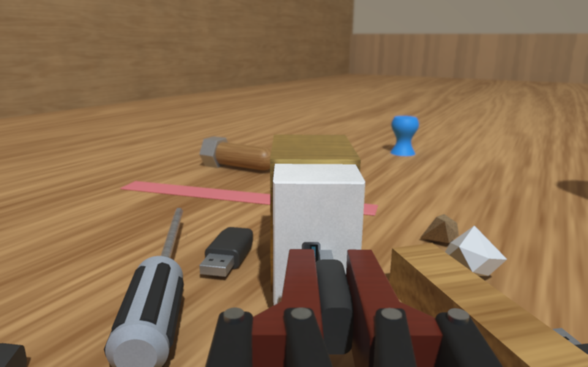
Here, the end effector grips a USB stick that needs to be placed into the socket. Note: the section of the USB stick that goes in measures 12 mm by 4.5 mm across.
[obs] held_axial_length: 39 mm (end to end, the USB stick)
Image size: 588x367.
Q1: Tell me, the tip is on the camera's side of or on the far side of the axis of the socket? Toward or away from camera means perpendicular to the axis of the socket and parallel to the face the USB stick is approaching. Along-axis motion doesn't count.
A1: Far side

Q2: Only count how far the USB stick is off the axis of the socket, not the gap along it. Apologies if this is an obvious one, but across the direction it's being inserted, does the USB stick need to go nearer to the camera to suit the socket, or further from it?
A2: nearer

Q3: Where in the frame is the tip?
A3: (324, 264)

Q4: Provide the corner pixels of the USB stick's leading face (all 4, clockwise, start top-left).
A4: (318, 249), (331, 249), (330, 280), (317, 280)

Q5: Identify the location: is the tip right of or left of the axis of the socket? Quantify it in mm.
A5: Right, 5 mm

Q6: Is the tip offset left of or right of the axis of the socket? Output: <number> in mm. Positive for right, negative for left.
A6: 5

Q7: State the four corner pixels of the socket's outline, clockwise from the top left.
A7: (304, 244), (318, 244), (317, 275), (303, 275)

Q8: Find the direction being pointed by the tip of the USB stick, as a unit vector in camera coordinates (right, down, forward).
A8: [-0.02, -0.29, 0.96]

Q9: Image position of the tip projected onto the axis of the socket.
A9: (310, 260)

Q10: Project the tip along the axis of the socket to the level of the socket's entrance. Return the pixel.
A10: (324, 264)

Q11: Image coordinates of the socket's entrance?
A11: (310, 260)

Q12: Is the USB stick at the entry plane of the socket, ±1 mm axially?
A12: Yes

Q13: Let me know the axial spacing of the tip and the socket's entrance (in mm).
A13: 0 mm

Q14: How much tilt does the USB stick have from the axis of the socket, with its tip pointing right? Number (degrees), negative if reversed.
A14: 0

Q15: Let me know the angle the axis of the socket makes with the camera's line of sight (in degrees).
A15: 27 deg

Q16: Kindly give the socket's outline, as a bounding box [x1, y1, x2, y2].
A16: [303, 244, 318, 275]

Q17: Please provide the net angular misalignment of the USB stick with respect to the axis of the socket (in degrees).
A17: 0 deg
